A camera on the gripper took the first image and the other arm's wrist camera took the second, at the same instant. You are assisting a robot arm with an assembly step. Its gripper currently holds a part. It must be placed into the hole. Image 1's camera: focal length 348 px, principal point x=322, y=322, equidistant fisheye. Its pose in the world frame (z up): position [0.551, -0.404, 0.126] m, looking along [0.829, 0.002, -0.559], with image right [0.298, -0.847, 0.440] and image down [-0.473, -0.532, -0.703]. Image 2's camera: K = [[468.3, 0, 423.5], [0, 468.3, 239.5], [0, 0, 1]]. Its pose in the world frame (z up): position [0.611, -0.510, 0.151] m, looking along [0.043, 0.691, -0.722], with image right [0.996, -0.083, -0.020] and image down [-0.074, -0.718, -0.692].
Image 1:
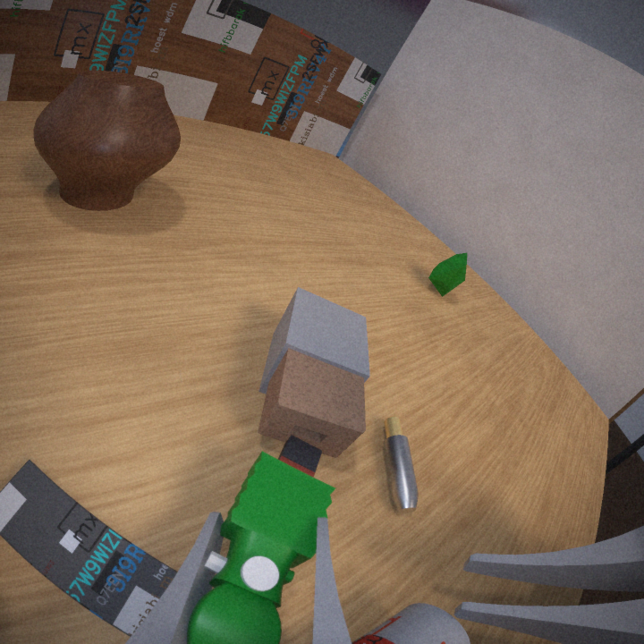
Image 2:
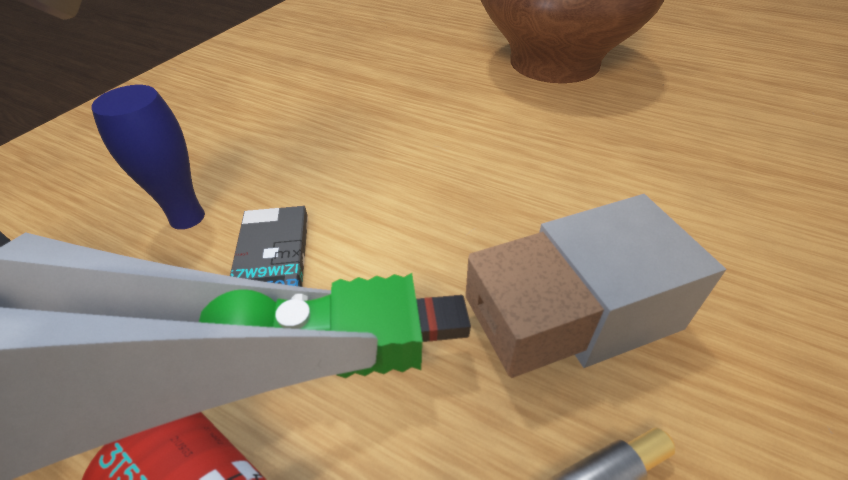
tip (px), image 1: x=303, y=446
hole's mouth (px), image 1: x=308, y=434
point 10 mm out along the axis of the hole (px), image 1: x=305, y=456
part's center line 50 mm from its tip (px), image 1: x=256, y=565
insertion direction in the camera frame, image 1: [0.06, -0.60, 0.80]
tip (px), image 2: x=466, y=315
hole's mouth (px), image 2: x=486, y=314
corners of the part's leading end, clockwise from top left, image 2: x=463, y=295, x=471, y=326, x=469, y=336, x=462, y=305
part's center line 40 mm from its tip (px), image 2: x=344, y=327
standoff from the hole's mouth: 7 mm
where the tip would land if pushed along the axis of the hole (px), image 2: x=484, y=309
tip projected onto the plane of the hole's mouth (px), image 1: x=305, y=431
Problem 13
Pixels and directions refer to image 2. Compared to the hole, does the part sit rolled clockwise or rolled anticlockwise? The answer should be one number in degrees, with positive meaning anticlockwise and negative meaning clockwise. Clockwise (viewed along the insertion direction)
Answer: 1
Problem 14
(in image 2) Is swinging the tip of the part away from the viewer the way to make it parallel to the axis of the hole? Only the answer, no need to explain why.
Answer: yes
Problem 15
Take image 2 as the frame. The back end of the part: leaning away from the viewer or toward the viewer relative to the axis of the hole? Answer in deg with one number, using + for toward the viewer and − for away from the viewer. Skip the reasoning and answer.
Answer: -5
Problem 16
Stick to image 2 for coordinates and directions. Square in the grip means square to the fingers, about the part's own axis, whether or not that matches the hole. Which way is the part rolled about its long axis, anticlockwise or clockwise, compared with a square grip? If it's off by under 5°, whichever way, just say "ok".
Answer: clockwise
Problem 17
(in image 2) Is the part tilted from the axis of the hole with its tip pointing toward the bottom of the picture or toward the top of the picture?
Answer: down
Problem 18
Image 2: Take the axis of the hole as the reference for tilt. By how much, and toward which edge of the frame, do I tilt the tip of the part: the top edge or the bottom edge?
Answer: 13° toward the top edge
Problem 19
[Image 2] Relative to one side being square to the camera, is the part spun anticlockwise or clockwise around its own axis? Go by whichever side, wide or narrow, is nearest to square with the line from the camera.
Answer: anticlockwise
